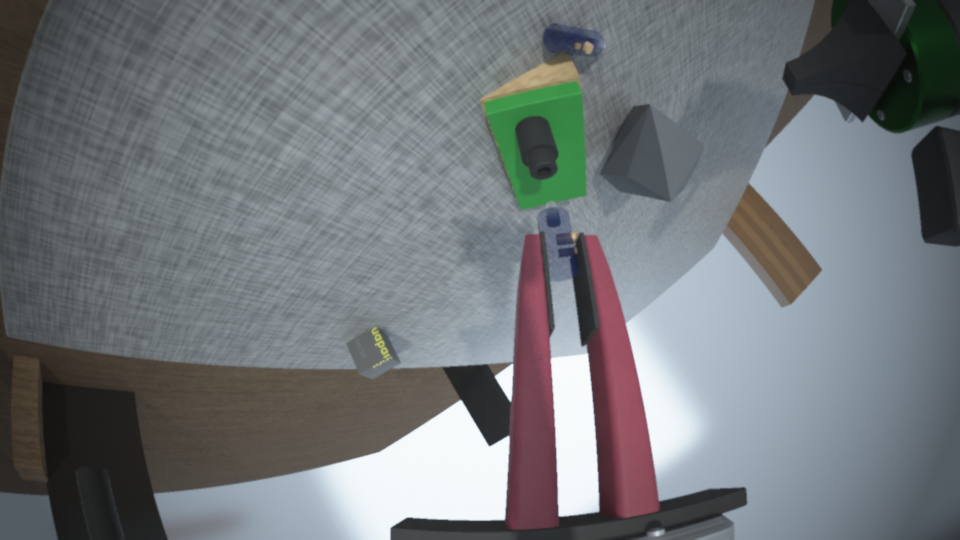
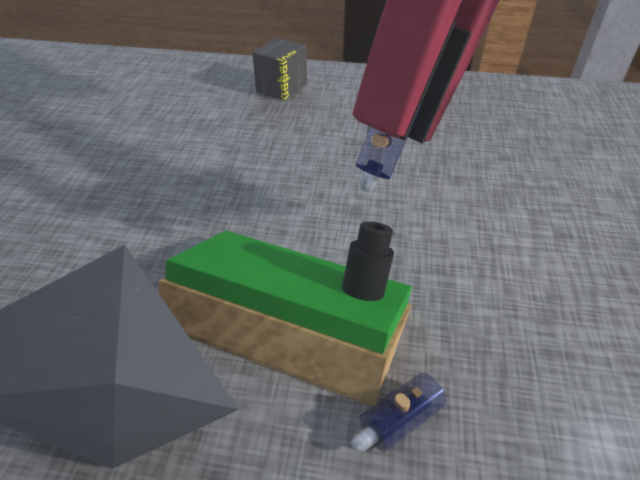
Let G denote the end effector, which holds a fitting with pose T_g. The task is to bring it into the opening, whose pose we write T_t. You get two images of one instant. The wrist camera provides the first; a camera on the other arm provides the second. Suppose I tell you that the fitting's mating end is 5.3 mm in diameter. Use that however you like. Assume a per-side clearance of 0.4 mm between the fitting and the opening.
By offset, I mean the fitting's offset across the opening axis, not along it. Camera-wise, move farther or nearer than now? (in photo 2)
Nearer

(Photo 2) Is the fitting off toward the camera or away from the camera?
away from the camera

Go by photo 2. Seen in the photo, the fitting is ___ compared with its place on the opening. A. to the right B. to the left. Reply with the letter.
B

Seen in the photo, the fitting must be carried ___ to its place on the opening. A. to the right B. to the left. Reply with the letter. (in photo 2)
A

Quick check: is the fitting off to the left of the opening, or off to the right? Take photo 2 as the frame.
It's off to the left.

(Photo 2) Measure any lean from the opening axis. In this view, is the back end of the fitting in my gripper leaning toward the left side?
No

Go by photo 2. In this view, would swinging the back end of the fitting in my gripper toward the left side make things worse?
No
